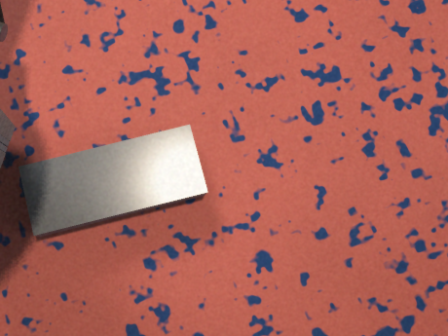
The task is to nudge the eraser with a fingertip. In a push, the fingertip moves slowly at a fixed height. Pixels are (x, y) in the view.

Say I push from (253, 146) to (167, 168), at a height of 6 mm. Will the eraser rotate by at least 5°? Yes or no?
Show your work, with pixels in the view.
In the view, it goes mostly left.
The center of mass is at (114, 181).
The push's line passes through the center of mass.
Pushing left, through the center of mass, slides it with almost no turn.
Answer: No
